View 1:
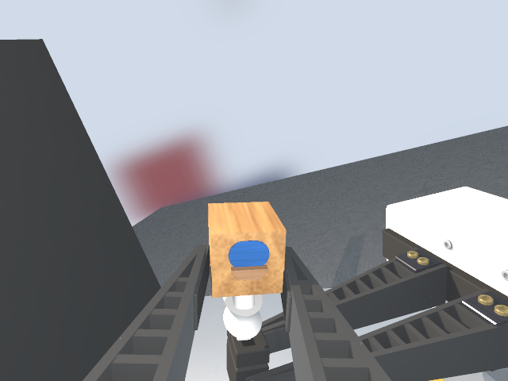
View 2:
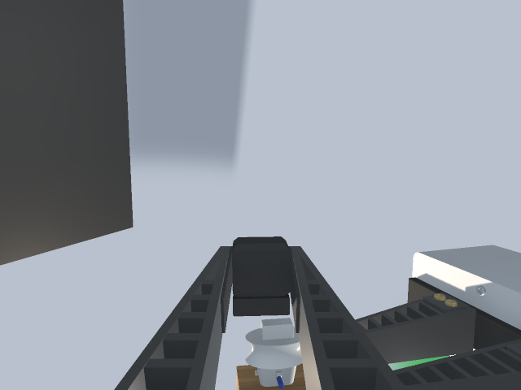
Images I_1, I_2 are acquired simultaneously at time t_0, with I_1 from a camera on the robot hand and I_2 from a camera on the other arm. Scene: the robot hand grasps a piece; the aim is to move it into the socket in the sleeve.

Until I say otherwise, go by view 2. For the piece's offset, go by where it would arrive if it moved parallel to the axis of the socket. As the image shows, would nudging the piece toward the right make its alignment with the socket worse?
Yes

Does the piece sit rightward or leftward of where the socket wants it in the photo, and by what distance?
Rightward, 6.2 mm

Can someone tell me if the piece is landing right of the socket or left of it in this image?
It's landing right of it.

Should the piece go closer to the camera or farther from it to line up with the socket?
Closer

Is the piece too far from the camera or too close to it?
Too far from the camera, by 4.2 mm.

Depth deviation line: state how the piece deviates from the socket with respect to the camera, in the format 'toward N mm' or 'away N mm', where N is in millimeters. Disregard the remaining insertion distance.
away 4.2 mm
